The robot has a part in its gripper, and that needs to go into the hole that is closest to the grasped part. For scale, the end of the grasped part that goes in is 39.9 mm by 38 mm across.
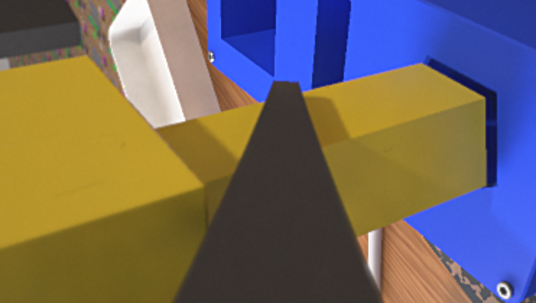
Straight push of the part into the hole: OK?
Yes. It's lined up and straight, so push it straight in.
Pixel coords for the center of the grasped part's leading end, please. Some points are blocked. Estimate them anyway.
(441, 132)
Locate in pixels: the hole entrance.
(447, 130)
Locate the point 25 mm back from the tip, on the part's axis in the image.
(375, 154)
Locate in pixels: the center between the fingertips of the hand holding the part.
(281, 165)
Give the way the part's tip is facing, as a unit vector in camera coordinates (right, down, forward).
[0.83, -0.28, 0.48]
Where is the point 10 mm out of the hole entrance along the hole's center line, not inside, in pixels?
(422, 138)
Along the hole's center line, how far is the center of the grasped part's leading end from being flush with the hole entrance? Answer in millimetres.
2.6 mm
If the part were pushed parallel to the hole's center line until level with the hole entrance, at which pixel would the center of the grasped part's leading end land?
(448, 130)
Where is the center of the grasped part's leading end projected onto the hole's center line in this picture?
(441, 132)
